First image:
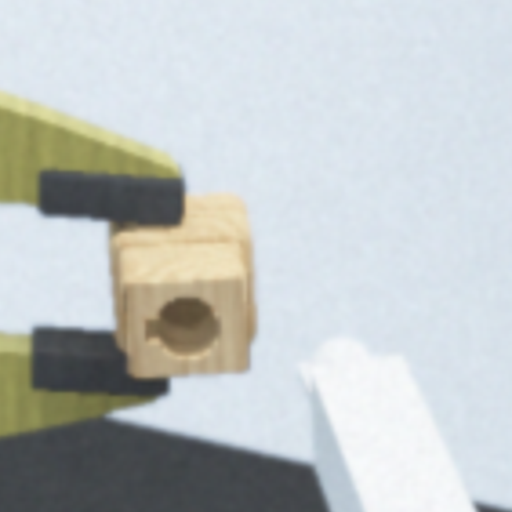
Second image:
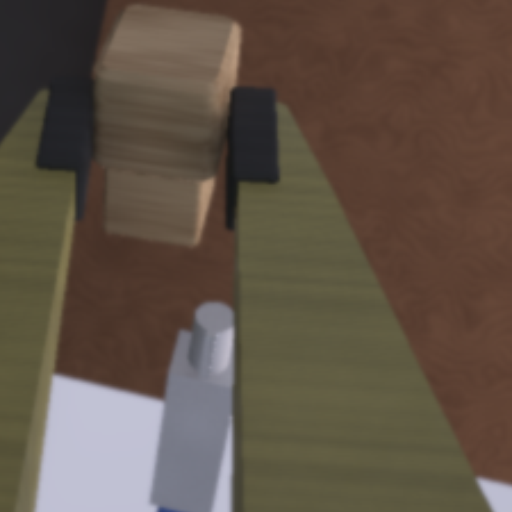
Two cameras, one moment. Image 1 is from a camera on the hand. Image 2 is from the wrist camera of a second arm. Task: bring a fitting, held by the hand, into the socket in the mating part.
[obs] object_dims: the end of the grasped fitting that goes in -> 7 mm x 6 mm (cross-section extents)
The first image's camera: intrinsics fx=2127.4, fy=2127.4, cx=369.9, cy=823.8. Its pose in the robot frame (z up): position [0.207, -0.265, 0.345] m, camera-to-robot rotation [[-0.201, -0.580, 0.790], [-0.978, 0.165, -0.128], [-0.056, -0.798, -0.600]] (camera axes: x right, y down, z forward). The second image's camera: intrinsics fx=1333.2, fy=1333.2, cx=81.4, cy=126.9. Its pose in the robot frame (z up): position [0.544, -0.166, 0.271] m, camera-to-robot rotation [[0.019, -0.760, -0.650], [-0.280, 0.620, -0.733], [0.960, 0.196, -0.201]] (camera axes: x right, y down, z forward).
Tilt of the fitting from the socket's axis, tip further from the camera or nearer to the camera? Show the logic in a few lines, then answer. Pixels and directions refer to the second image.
Tip at [215, 317]
30 mm back along its center line: [193, 442]
If it were straight, that would be at [201, 457]
The difference has a component of 13.5 px further from the camera
At about 4.84 px/mm, that's 13.5 / 4.84 = 2.8 mm
Its rear end leans asin(2.8 / 30) = 5° that way, so its tip points nearer to the camera
So: nearer

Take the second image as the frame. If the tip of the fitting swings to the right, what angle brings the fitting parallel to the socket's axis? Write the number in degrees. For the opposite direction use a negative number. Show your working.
Tip at [215, 317]
30 mm back along its center line: [193, 442]
If it were straight, that would be at [201, 457]
The difference has a component of 9.6 px to the left
At about 6.36 px/mm, that's 9.6 / 6.36 = 1.5 mm
Its rear end leans asin(1.5 / 30) = 3° that way, so its tip points to the right
So: -3

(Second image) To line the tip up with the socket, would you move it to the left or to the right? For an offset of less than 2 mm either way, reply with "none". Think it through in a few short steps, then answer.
Tip at [215, 317], socket at [159, 207]
Gap along the axis ≈ 29.6 mm
Pushed straight in, it lands at [231, 151]
Its miss has a component of 67.4 px to the right
Scale that way ≈ 7.85 px/mm
Offset = 67.4 / 7.85 = 8.6 mm
So: left

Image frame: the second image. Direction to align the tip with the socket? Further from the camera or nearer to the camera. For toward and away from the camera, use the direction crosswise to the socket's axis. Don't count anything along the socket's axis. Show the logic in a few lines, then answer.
The second image: tip at [215, 317], socket at [159, 207]
The first image: tip at [338, 366], socket at [187, 328]
Let g be the gap along the axis, d the offset away from the second image's camera, and s the offset to the right in the second image
s ≈ 8.6 mm
In the second image it looks 15.2 mm out along the axis: 0.79 g - 0.62 d + 0.02 s = 15.2
In the first image it looks 14.4 mm across the axis (right is positive): 0.99 d + 0.15 s = 14.4
Solving: g = 29.4 mm, d = 13.2 mm
So: nearer
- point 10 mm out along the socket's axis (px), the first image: [191, 363]
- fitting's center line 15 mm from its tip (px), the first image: [368, 437]
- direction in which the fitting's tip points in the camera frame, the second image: [0.05, -0.76, -0.65]
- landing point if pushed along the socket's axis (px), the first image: [313, 260]
